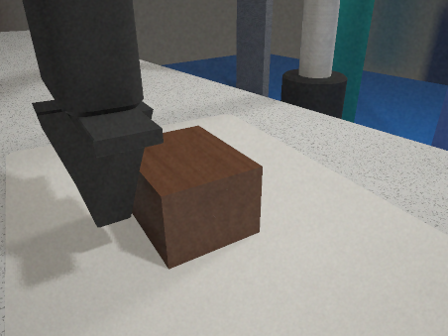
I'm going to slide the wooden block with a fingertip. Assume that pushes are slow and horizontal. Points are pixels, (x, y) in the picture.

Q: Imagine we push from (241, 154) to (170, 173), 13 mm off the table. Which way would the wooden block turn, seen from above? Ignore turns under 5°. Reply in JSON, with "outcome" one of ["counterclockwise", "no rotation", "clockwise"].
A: {"outcome": "counterclockwise"}

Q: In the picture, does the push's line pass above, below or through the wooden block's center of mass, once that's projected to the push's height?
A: Above it

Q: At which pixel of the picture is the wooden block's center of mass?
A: (185, 186)

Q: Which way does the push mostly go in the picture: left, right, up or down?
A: left
